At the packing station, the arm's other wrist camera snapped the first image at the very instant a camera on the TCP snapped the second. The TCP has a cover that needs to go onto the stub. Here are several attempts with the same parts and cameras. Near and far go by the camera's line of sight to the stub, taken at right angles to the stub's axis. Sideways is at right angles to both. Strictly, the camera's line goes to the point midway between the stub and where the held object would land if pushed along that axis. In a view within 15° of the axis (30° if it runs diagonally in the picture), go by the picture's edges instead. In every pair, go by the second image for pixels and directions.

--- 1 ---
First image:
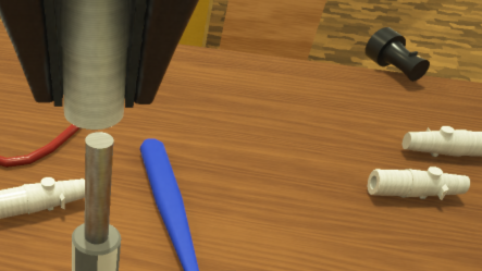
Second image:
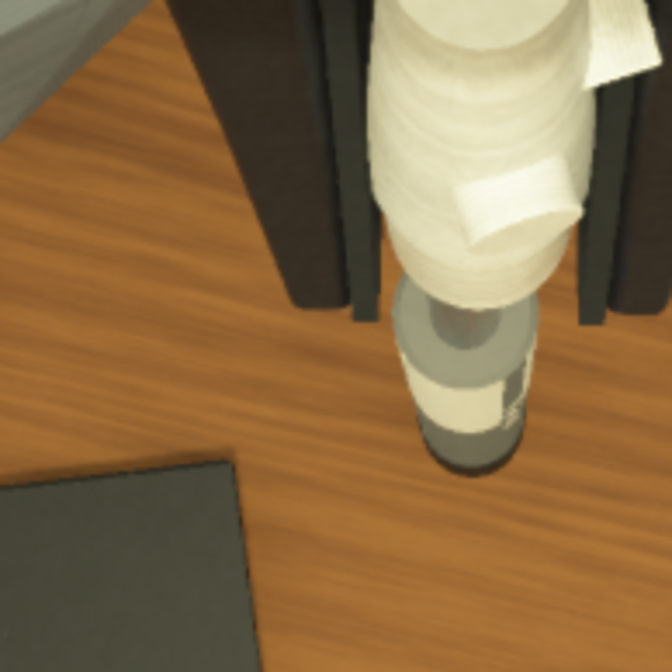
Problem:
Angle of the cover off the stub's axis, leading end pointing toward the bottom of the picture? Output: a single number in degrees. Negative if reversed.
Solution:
1

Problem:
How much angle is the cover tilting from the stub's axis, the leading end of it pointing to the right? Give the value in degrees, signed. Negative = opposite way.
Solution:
0

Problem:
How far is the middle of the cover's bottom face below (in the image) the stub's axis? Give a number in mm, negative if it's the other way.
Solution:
0

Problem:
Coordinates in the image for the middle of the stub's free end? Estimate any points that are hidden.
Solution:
(460, 235)

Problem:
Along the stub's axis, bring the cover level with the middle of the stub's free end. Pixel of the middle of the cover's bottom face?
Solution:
(479, 235)

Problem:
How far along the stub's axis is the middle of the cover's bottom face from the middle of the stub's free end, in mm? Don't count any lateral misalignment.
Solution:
5 mm

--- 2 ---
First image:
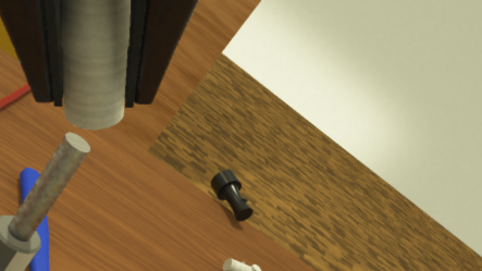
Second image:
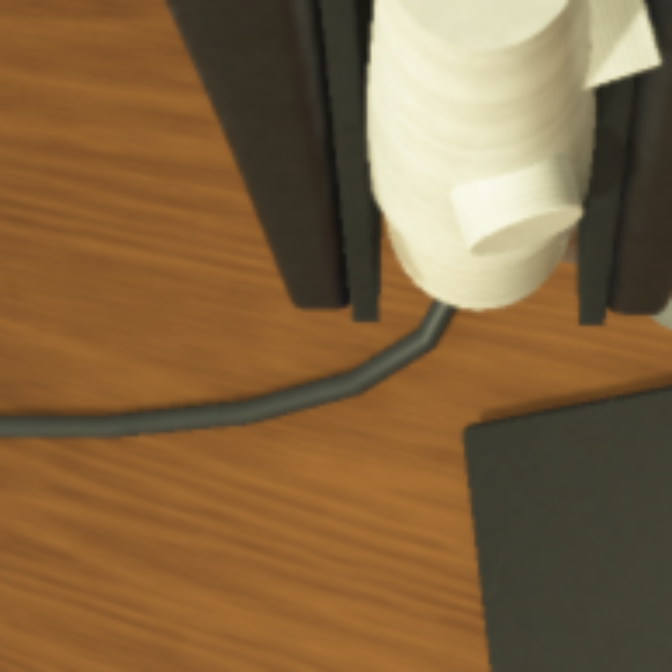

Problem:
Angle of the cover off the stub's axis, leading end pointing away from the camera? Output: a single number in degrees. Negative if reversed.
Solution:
29

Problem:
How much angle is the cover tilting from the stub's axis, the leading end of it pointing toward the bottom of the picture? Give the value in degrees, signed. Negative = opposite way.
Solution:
14

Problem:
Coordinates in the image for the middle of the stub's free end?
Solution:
(526, 204)

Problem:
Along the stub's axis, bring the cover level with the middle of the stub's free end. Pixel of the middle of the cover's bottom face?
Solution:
(528, 226)

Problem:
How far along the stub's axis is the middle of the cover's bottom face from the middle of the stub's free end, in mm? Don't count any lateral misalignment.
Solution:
6 mm

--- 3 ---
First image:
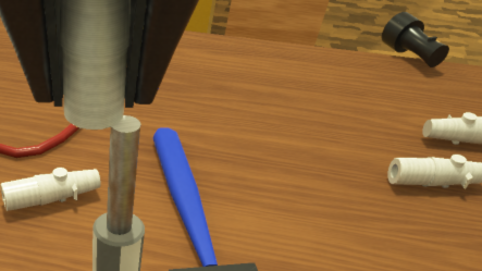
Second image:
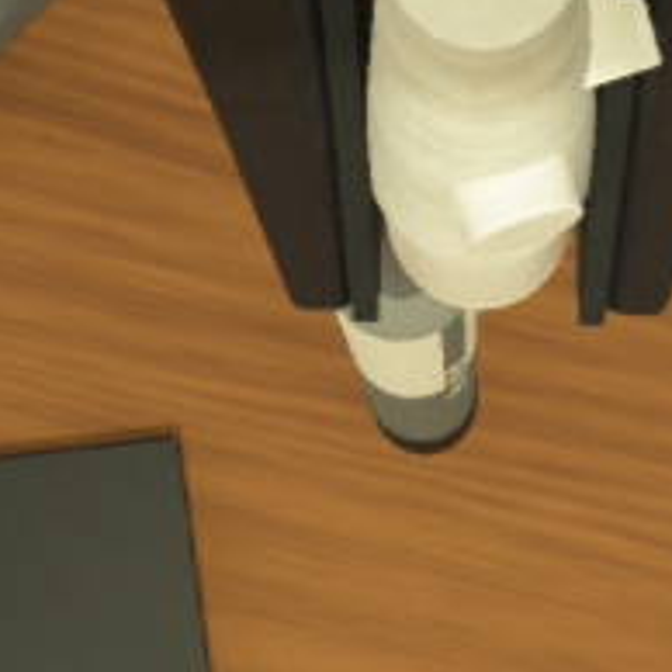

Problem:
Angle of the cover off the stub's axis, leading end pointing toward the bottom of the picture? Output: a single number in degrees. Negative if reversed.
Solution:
0

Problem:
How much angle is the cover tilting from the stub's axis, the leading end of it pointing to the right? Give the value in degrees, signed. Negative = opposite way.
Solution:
0

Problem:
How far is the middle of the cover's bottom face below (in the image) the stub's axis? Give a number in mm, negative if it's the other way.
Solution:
3

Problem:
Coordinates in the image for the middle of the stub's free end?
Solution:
(382, 161)

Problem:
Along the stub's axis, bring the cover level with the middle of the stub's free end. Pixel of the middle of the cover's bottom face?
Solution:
(479, 214)

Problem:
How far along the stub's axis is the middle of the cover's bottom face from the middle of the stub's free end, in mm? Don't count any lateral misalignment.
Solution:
0 mm
